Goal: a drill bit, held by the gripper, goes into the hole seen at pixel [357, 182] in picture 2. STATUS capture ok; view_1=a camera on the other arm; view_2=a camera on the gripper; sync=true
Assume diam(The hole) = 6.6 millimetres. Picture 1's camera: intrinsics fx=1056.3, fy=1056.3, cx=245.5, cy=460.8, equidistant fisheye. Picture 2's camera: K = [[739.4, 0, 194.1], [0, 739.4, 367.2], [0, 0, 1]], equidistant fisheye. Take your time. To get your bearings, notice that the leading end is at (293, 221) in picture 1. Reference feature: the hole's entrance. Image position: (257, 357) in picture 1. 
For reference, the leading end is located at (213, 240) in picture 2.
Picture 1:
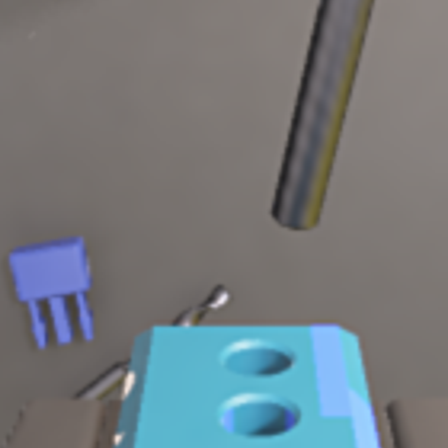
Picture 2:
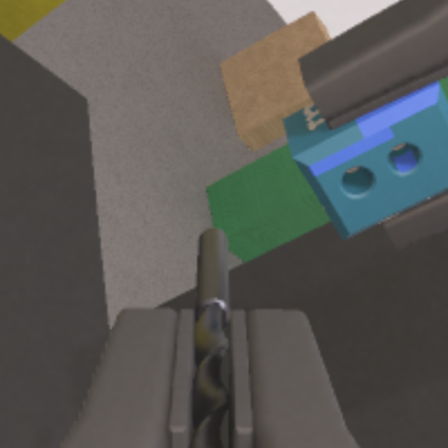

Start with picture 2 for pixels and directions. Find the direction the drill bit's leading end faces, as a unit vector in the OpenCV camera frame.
[0.03, -0.53, 0.85]

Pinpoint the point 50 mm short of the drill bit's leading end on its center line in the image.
(211, 368)

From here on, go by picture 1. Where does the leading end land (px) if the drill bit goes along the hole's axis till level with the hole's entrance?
(293, 238)

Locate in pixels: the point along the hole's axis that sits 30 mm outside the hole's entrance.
(259, 56)

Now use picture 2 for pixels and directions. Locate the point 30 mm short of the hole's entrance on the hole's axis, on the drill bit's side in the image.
(389, 268)

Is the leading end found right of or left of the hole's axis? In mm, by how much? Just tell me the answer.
left, 31.6 mm

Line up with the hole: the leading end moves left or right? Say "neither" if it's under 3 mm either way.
right

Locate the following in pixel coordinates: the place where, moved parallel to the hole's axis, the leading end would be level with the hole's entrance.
(212, 234)

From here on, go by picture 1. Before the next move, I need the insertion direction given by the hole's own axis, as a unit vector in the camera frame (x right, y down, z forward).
[0.00, 0.83, 0.56]

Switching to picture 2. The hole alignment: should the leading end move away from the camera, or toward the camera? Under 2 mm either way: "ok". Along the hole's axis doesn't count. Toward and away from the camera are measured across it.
toward

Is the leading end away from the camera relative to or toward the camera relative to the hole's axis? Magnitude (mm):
away, 5.6 mm

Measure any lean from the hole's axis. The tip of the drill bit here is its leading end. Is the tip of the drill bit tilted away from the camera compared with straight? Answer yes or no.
yes

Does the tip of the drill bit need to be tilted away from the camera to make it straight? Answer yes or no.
no

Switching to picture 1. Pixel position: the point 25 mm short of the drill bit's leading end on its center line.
(339, 31)

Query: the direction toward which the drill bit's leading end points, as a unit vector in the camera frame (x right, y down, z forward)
[-0.19, 0.77, 0.61]
